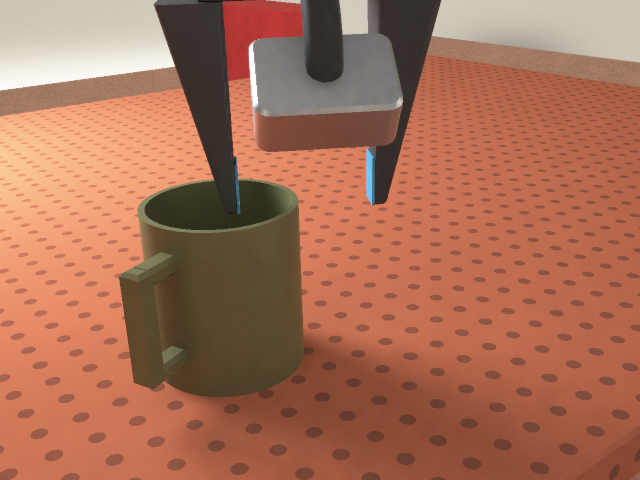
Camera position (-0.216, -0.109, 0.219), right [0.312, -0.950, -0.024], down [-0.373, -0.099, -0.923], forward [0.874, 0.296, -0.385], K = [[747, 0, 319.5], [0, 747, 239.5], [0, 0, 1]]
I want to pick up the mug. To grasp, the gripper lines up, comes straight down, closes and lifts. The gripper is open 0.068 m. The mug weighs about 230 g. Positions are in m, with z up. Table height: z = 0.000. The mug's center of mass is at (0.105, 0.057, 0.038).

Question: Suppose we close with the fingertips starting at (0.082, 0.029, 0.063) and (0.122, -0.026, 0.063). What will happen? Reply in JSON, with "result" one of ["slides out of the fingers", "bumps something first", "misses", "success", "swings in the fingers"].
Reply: {"result": "bumps something first"}
